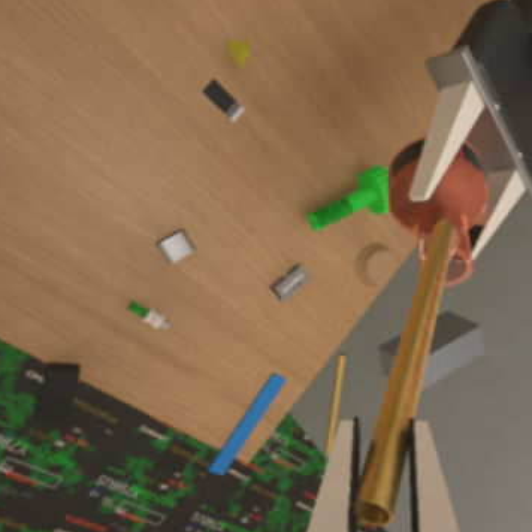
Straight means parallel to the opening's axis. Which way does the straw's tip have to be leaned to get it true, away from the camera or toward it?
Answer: Toward
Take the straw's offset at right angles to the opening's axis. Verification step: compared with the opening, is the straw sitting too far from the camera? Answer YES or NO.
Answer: NO
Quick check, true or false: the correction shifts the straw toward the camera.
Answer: False
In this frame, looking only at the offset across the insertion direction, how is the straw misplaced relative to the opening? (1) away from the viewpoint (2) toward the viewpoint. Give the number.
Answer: 2
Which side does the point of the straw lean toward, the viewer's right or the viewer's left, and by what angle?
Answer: The viewer's right, 10°
